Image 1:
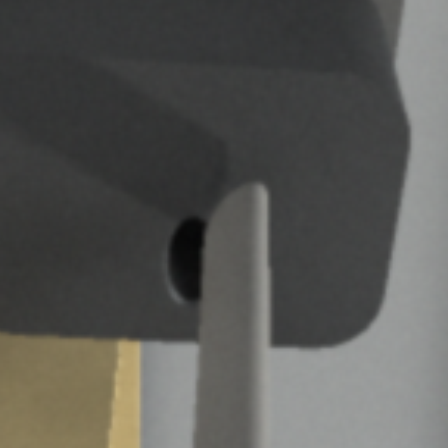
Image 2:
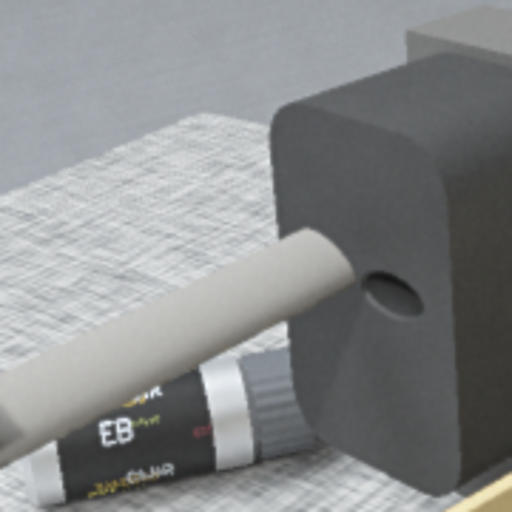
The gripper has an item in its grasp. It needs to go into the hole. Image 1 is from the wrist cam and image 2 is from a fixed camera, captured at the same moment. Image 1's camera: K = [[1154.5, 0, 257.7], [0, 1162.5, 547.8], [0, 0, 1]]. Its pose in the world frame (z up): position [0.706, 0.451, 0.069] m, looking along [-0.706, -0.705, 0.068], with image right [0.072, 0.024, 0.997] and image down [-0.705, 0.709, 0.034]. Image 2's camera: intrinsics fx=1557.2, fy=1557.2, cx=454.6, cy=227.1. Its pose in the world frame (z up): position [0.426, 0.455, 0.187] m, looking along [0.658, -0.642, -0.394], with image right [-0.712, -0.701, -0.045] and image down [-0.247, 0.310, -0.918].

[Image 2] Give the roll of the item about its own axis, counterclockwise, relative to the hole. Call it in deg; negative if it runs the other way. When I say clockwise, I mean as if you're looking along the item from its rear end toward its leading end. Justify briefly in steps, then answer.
Across its leading end, its midline runs from (300, 233) to (354, 282)
Matched to the hole, that would run from (299, 247) to (355, 267)
So it's rolled about 26° clockwise
Answer: -26

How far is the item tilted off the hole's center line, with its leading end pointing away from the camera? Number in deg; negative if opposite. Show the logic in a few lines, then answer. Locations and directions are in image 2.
If it were straight, the item would be seen about 55° from end-on
It's seen about 53° from end-on
Its rear end leans 55 - 53 = 2° towards the camera, so its leading end points away from the camera
Answer: +2

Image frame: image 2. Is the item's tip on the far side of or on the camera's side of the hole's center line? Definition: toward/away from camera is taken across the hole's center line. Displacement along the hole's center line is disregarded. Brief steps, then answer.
Image 2: leading end at (327, 257), hole at (391, 295)
Image 1: leading end at (235, 222), hole at (191, 262)
Let g be the gap along the axis, d the offset away from image 2's camera, and s the offset downward in image 2
s ≈ -10.7 mm
In image 2 it looks 7.4 mm out along the axis: 0.8 g + 0.6 d + 0.01 s = 7.4
In image 1 it looks -6.0 mm out along the axis: 0.52 g - 0.73 d + 0.44 s = -6.0
Solving: g = 5.3 mm, d = 5.5 mm
Answer: Far side

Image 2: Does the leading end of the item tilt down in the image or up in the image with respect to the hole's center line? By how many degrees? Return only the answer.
Up, 3°

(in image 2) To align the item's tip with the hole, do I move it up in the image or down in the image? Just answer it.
Down

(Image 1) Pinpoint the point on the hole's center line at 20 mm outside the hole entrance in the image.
(189, 337)

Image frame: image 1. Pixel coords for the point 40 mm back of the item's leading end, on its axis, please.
(230, 403)

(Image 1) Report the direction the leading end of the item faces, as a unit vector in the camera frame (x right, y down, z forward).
[0.00, -0.74, 0.67]

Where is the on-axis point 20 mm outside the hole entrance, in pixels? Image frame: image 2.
(304, 336)

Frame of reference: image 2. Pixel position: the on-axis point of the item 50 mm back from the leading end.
(93, 373)

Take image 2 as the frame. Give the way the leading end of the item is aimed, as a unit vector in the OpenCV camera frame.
[0.66, -0.34, 0.67]

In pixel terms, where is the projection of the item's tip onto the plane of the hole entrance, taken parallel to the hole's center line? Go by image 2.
(349, 247)

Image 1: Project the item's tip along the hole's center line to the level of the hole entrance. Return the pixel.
(235, 204)

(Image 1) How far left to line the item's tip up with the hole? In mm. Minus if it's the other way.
+6.7

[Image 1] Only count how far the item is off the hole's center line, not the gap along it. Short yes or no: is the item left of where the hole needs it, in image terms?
No
